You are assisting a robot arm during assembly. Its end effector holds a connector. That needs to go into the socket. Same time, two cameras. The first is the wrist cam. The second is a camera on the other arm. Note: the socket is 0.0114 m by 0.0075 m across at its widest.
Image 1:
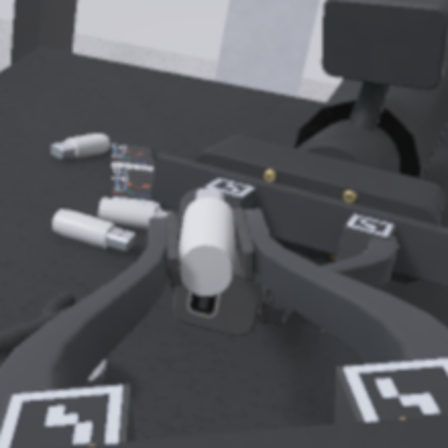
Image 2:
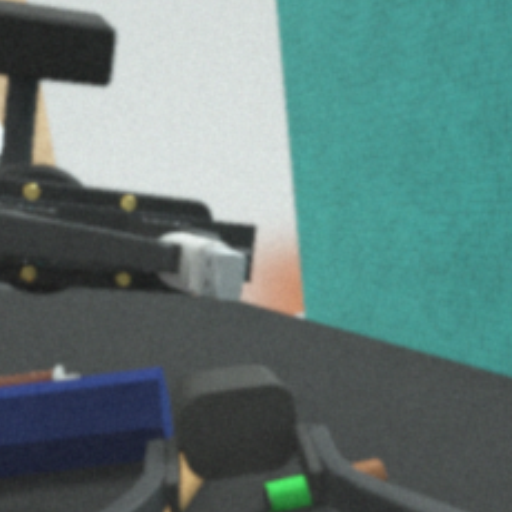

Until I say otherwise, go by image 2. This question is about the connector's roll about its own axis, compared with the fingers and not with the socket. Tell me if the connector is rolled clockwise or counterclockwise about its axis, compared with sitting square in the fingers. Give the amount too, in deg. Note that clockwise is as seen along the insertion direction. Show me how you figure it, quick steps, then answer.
Across its tip, its midline runs from (227, 301) to (233, 252)
Square in the fingers, that would run from (227, 301) to (233, 252)
So it's rolled about 0°
Answer: 0 deg
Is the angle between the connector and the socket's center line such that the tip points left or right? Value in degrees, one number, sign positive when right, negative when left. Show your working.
Tip at (230, 277)
30 mm back along its center line: (184, 261)
If it were straight, that would be at (205, 257)
The difference has a component of 21.5 px left
At about 3.84 px/mm, that's 21.5 / 3.84 = 5.6 mm
Its rear end leans asin(5.6 / 30) = 11° that way, so its tip points right
Answer: 11
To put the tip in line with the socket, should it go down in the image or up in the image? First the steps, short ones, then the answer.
Tip at (230, 277), socket at (239, 404)
Gap along the axis ≈ 6.2 mm
Pushed straight in, it lands at (236, 281)
Its miss has a component of 122.6 px up in the image
Scale that way ≈ 4.38 px/mm
Offset = 122.6 / 4.38 = 28.0 mm
Answer: Down
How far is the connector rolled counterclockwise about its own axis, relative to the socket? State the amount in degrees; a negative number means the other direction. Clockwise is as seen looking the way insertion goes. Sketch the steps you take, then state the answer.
Across its tip, its midline runs from (227, 301) to (233, 252)
Matched to the socket, that would run from (232, 300) to (228, 252)
So it's rolled about 13° counterclockwise
Answer: 13
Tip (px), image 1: (210, 207)
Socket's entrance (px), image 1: (204, 295)
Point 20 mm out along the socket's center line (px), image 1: (187, 326)
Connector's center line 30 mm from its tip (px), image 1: (207, 252)
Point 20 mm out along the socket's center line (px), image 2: (221, 379)
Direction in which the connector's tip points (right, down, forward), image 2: [0.39, 0.31, -0.87]
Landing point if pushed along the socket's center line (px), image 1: (215, 201)
